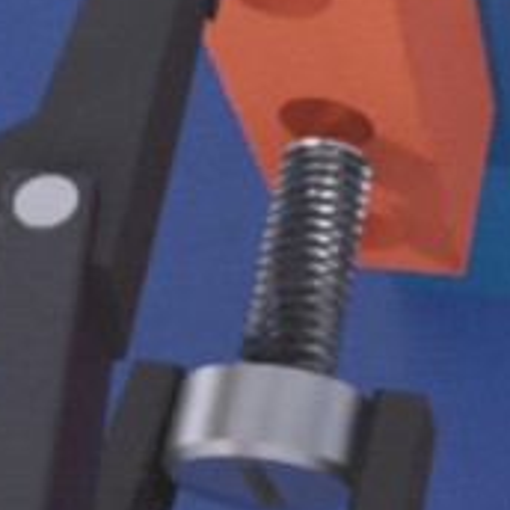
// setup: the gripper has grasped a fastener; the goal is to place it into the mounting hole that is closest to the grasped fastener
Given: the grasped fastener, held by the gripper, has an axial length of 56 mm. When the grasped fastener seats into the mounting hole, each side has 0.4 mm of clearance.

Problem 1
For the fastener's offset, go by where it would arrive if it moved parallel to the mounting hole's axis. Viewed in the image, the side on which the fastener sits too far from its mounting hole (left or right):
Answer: Right
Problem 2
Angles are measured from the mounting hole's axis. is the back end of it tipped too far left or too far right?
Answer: right
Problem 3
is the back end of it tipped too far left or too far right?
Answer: right
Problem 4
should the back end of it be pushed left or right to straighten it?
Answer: left
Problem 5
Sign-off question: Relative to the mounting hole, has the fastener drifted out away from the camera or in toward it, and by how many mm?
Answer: Out away from the camera, 4.7 mm
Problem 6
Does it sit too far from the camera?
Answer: Yes.
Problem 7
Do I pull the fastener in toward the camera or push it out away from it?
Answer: Pull it in toward the camera, 4.7 mm.
